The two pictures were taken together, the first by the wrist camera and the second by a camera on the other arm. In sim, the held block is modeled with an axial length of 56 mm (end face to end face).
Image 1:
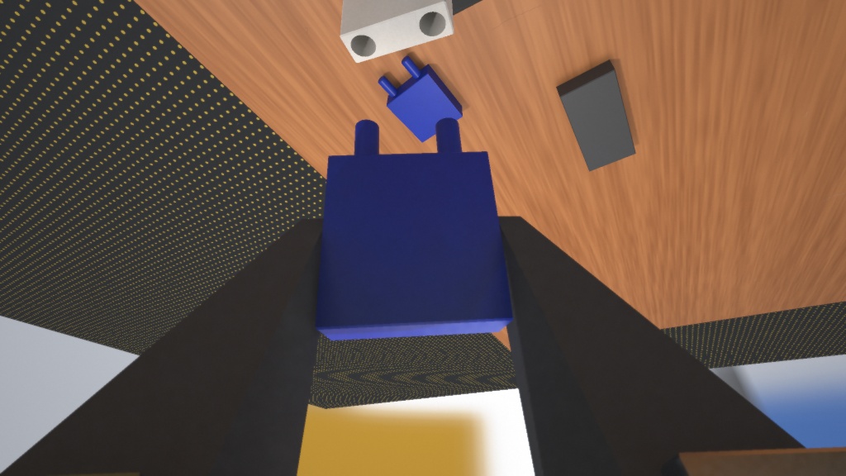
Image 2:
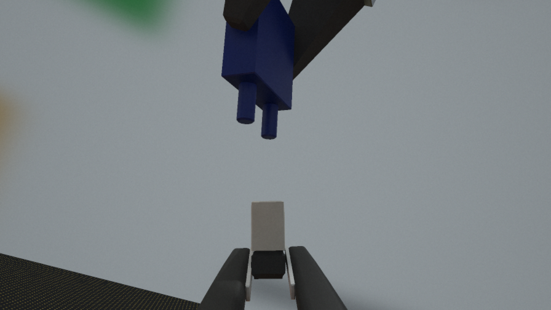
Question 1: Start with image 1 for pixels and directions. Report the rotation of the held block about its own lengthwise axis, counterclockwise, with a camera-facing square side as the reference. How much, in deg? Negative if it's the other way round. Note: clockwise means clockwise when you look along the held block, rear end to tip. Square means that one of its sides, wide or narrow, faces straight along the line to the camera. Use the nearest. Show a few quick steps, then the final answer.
Across its tip, its midline runs from (355, 126) to (458, 124)
Square to the camera, that would run from (355, 127) to (458, 124)
So it's rolled about 1° clockwise
Answer: -1
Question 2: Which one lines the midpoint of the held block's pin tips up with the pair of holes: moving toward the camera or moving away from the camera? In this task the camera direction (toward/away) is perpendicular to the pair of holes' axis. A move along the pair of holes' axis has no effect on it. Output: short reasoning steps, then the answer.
Image 1: tip at (407, 125), pair of holes at (396, 35)
Image 2: tip at (257, 130), pair of holes at (269, 207)
Let g be the gap along the axis, d the offset away from image 1's camera, and s the offset to the right in image 1
s ≈ 2.9 mm
In image 1 it looks 21.3 mm out along the axis: 0.64 g + 0.77 d - 0.01 s = 21.3
In image 2 it looks 29.4 mm out along the axis: 0.99 g - 0.05 d + 0.11 s = 29.4
Solving: g = 29.5 mm, d = 3.2 mm
Answer: Toward
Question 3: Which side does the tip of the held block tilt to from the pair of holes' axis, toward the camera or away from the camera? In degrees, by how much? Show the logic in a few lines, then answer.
Tip at (407, 125)
50 mm back along its center line: (414, 303)
If it were straight, that would be at (408, 307)
The difference has a component of 3.2 px toward the camera
At about 0.8 px/mm, that's 3.2 / 0.8 = 4.0 mm
Its rear end leans asin(4.0 / 50) = 5° that way, so its tip points away from the camera
Answer: 5 deg away
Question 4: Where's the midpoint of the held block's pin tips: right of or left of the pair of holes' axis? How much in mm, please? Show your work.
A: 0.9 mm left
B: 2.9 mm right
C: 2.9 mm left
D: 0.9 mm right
Tip at (407, 125), pair of holes at (396, 35)
Gap along the axis ≈ 29.4 mm
Pushed straight in, it lands at (406, 46)
Its miss has a component of 9.8 px right
Scale that way ≈ 3.34 px/mm
Offset = 9.8 / 3.34 = 2.9 mm
Answer: B
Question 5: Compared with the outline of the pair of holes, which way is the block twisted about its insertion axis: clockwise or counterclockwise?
It's twisted clockwise.
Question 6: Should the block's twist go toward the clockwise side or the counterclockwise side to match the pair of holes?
counterclockwise
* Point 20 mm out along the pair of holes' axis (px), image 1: (396, 89)
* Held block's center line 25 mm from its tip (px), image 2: (261, 70)
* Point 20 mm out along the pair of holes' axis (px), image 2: (269, 154)
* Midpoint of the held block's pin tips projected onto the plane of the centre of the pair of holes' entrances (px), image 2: (257, 206)
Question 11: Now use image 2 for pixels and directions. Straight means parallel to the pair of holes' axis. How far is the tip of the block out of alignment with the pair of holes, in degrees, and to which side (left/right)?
4 degrees, left
